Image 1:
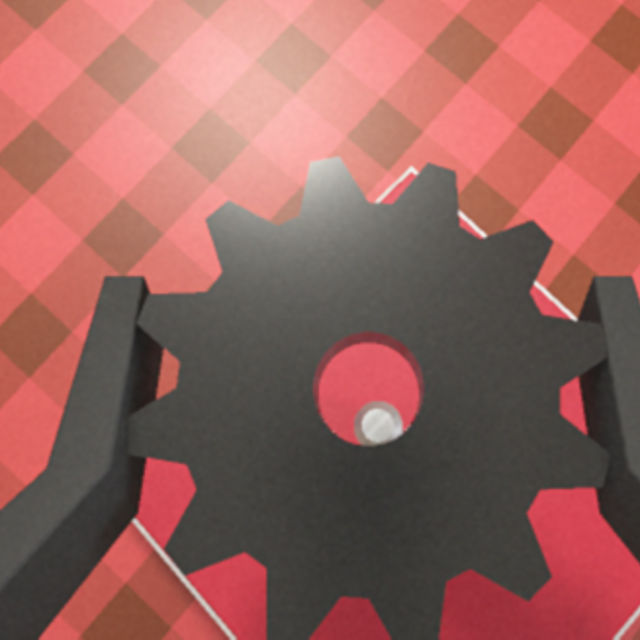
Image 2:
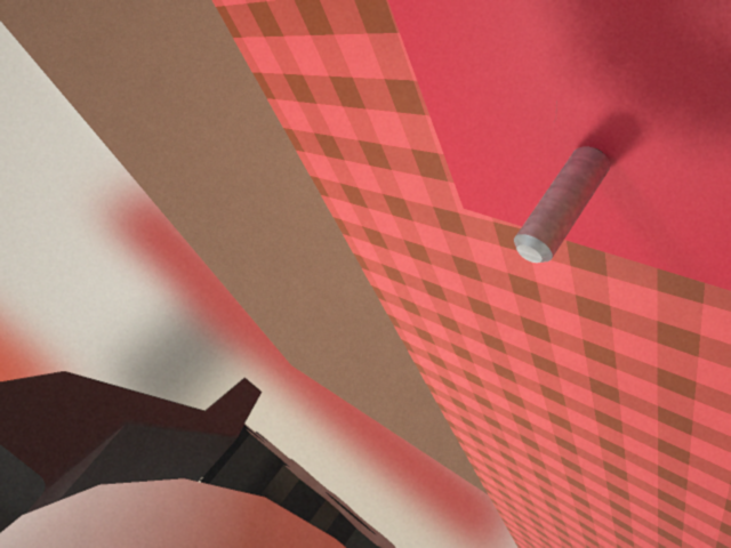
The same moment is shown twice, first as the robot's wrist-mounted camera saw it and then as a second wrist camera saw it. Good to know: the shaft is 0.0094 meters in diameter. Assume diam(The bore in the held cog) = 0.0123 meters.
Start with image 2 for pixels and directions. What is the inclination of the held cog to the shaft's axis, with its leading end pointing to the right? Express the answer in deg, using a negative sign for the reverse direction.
2
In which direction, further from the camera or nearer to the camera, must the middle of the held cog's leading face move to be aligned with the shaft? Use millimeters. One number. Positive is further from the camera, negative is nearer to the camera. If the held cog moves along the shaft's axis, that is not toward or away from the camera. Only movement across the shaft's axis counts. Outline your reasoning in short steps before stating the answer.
Leading end at (350, 513), shaft at (529, 254)
Gap along the axis ≈ 65.7 mm
Pushed straight on, it lands at (525, 251)
Its miss has a component of 0.7 px nearer to the camera
Scale that way ≈ 2.13 px/mm
Offset = 0.7 / 2.13 = 0.3 mm
Answer: 0.3
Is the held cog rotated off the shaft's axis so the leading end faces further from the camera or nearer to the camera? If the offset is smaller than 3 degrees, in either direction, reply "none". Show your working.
If it were straight, the held cog would be seen about 94° from end-on
It's seen about 92° from end-on
Its rear end leans 94 - 92 = 2° nearer to the camera, so its leading end points further from the camera
Answer: none
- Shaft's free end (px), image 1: (377, 425)
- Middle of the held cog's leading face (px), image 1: (368, 393)
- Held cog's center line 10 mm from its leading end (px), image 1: (368, 388)
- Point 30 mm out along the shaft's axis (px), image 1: (371, 414)
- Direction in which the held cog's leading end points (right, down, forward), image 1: [0.00, 0.30, 0.95]
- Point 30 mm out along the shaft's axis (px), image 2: (456, 362)
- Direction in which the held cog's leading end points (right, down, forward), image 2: [0.61, -0.73, 0.32]
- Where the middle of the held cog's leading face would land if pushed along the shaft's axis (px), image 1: (382, 425)
